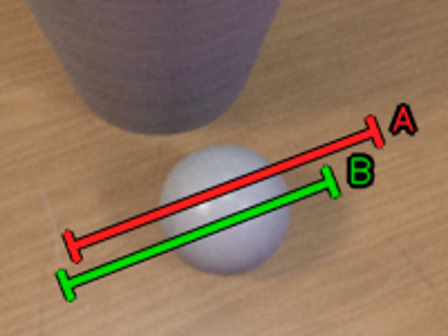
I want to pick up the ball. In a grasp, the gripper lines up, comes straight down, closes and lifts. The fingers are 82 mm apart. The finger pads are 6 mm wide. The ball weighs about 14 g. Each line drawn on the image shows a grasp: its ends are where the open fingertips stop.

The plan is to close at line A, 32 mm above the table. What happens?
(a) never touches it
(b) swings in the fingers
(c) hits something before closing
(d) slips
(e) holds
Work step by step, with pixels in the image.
Open fingertips: (72, 246) and (374, 131)
Way in: clear.
The fingers overlap it by 3 mm from their tips.
They meet a corner or a slope.
That's too steep for friction to hold.
Answer: d
